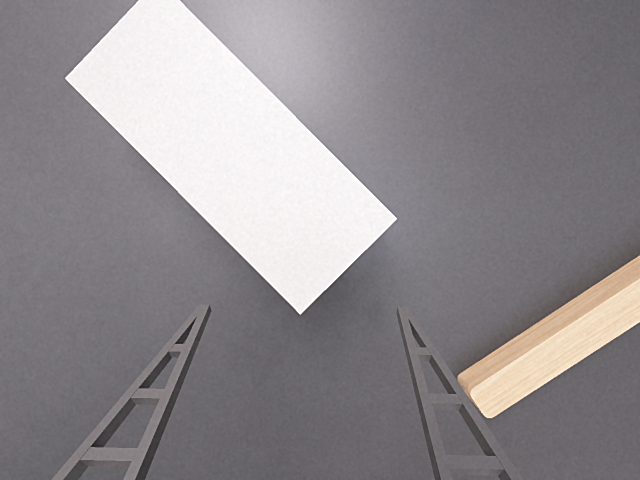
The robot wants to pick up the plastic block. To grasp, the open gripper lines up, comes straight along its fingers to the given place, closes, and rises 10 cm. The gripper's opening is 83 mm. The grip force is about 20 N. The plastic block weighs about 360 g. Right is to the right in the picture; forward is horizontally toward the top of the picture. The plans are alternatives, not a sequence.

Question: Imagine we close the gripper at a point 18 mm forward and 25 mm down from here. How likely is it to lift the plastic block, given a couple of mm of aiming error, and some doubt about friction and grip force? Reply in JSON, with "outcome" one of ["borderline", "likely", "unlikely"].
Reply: {"outcome": "unlikely"}

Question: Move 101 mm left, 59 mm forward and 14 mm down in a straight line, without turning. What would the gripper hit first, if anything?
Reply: The plastic block

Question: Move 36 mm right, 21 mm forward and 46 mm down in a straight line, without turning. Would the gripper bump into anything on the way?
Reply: Yes
